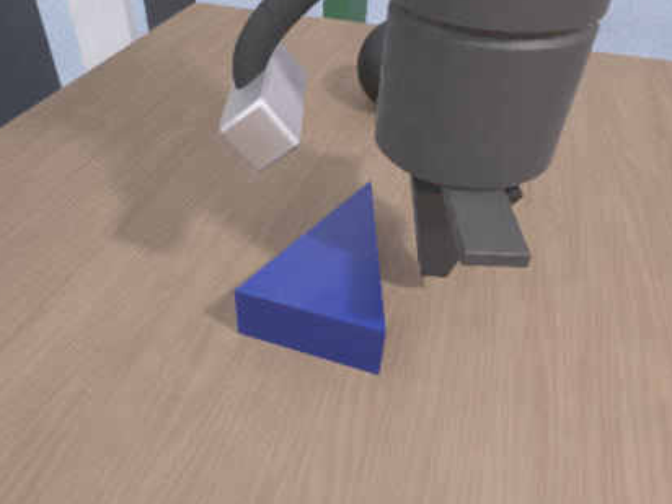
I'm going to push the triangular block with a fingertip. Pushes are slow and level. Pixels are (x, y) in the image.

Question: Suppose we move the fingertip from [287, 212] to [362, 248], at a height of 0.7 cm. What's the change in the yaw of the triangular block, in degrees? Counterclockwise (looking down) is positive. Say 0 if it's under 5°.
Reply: -28
